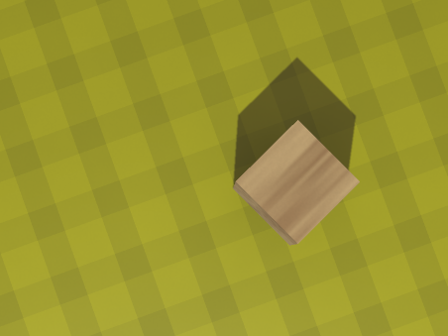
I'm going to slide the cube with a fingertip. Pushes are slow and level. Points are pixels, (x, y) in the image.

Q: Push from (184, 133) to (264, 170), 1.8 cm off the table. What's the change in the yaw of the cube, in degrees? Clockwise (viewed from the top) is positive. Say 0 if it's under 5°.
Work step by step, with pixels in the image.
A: In the image, it goes mostly right.
The center of mass is at (293, 185).
The push's line passes through the center of mass.
Pushing right, through the center of mass, slides it with almost no turn.
Answer: 0
